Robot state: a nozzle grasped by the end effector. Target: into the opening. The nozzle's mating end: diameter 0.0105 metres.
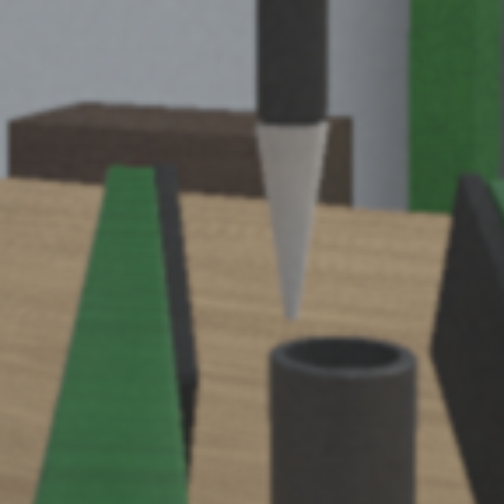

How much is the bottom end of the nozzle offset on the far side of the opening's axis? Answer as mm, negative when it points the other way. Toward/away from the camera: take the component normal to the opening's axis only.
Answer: 18.3

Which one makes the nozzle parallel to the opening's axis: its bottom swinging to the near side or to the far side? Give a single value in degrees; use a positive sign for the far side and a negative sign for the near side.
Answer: 3

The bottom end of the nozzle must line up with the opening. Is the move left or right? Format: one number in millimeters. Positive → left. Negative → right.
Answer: -7.3
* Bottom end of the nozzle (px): (291, 318)
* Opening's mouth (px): (342, 353)
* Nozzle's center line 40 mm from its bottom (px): (292, 52)
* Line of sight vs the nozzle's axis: 78°

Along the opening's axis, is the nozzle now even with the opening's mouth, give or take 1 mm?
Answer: Yes
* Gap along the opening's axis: 0.2 mm
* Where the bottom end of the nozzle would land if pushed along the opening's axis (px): (291, 319)
